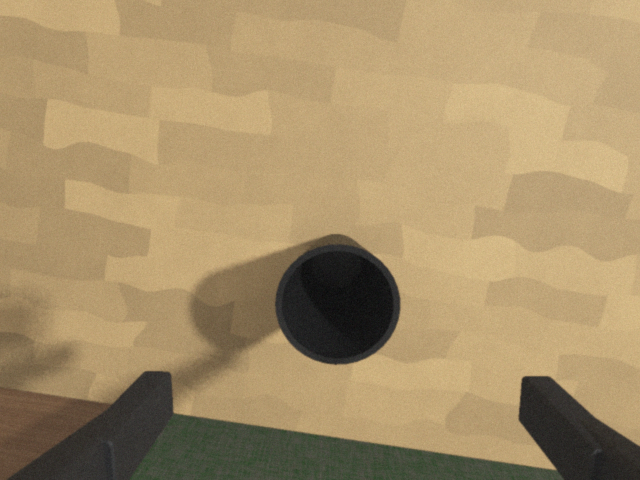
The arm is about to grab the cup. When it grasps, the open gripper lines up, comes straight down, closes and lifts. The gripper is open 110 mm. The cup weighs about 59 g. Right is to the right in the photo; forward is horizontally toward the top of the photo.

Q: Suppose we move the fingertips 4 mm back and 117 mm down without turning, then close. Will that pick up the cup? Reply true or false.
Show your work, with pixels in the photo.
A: Open fingertips: (249, 297) and (428, 298)
Their height above the table: 68 mm
Way in: clear.
The fingers overlap it by 39 mm from their tips.
Width at the pads: 62 mm
Once gripped, the pads press on it about 5° from head-on.
Weight: about 59 g
Center of mass: (336, 279), 8 mm horizontally from the middle of where it's gripped
The pads can hold that.
Answer: true
